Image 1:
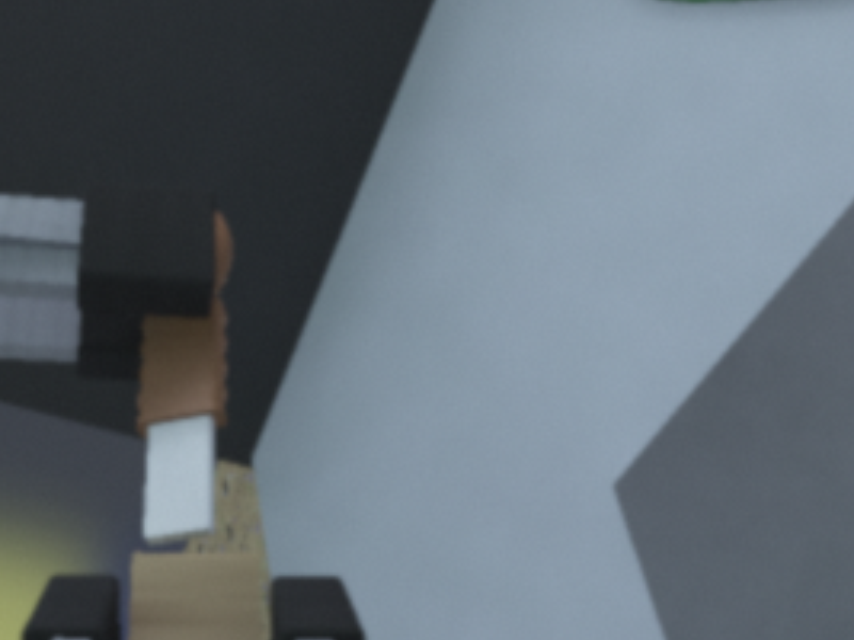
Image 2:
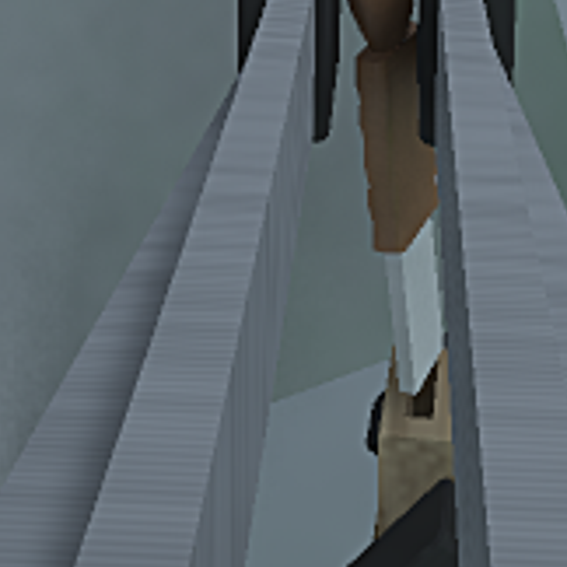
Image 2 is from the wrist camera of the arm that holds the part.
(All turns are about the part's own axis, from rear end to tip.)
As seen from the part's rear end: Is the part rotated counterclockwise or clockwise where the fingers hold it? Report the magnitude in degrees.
Clockwise, 23°
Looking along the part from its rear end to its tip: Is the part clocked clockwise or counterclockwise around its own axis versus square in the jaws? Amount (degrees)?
Clockwise, 23°
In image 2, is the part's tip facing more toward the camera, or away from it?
Away
